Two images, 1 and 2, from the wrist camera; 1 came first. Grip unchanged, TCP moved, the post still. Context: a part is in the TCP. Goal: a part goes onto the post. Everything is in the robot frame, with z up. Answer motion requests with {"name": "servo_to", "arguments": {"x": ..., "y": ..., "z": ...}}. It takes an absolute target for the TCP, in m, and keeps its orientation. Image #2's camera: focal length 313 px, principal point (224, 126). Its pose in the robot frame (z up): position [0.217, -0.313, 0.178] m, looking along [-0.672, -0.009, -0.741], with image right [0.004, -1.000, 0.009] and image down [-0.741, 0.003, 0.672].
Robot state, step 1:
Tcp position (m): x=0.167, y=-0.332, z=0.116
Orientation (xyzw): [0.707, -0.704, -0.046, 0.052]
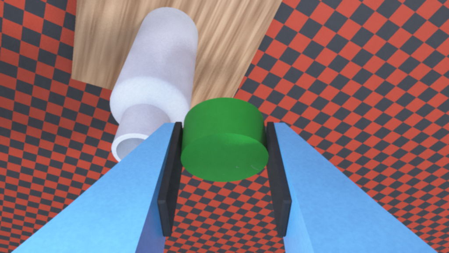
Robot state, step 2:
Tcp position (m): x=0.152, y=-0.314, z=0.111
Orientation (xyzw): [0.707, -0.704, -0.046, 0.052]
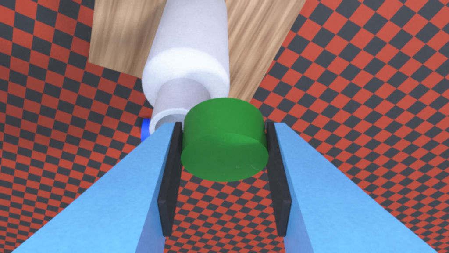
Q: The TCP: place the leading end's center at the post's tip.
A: {"name": "servo_to", "arguments": {"x": 0.144, "y": -0.299, "z": 0.106}}
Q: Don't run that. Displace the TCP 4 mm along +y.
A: {"name": "servo_to", "arguments": {"x": 0.152, "y": -0.310, "z": 0.111}}
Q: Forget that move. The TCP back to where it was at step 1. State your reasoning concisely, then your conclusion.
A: Now at x=0.152, y=-0.314, z=0.111
Move by x=0.015, y=-0.018, z=0.005
x: 0.152 + 0.015 = 0.167
y: -0.314 - 0.018 = -0.332
z: 0.111 + 0.005 = 0.116
Answer: {"name": "servo_to", "arguments": {"x": 0.167, "y": -0.332, "z": 0.116}}
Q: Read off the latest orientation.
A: [0.707, -0.704, -0.046, 0.052]
